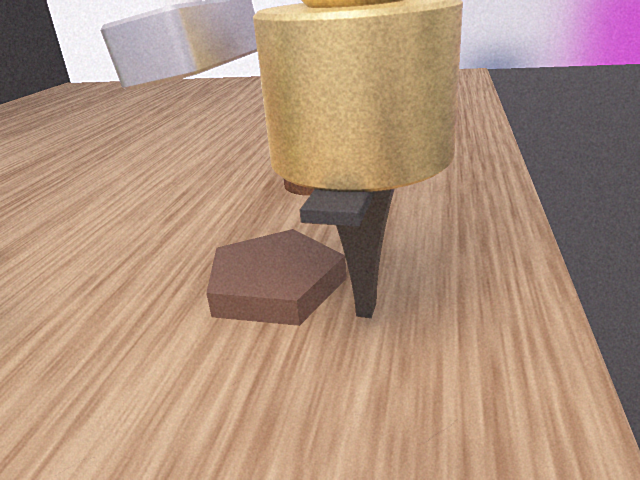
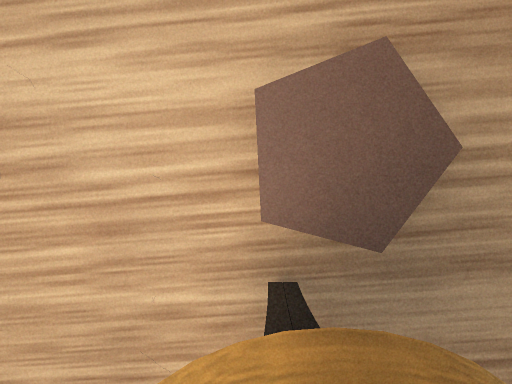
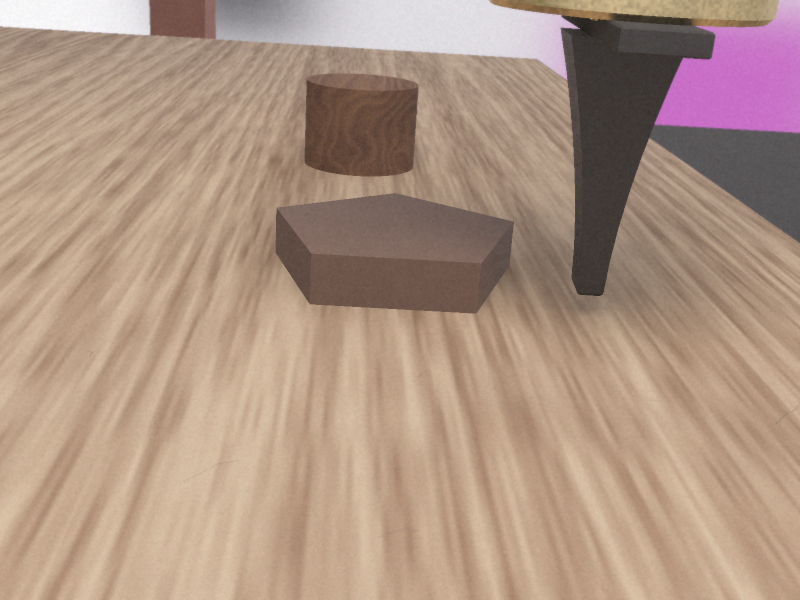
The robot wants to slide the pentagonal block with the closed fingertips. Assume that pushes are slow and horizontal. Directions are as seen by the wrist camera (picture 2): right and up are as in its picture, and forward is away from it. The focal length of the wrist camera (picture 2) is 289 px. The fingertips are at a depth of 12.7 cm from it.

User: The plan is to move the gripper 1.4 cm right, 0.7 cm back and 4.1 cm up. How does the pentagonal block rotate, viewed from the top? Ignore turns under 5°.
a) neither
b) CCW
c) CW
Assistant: a

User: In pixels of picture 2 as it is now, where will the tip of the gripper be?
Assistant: (317, 196)

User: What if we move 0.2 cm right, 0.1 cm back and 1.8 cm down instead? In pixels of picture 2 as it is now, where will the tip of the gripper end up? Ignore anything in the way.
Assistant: (286, 331)

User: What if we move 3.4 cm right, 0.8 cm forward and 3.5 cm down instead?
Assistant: (353, 359)

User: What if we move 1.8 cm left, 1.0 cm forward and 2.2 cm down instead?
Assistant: (241, 328)

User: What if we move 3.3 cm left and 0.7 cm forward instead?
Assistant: (209, 284)

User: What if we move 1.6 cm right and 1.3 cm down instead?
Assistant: (320, 318)
